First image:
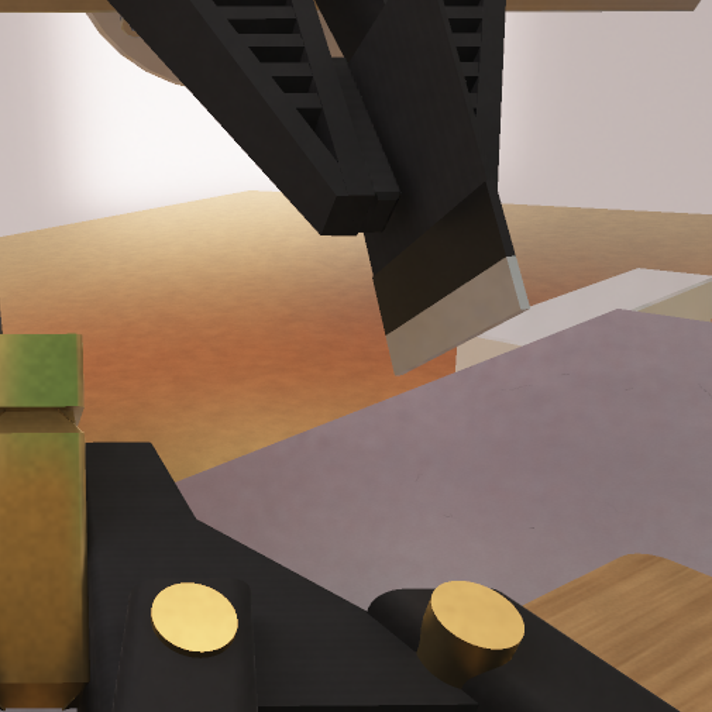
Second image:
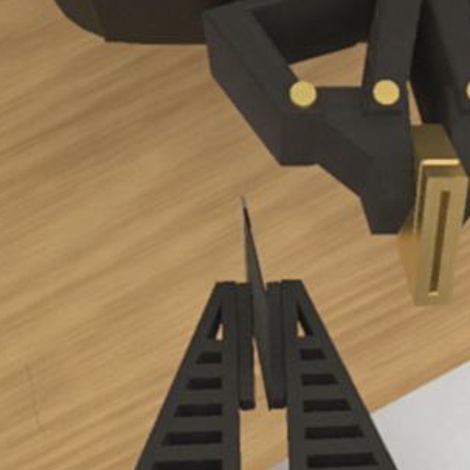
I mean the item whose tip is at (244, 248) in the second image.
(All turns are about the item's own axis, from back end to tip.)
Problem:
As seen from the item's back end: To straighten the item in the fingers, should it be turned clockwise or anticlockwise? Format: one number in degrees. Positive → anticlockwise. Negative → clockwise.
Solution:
0
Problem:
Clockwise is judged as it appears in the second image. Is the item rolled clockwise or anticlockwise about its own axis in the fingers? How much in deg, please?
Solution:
0 degrees
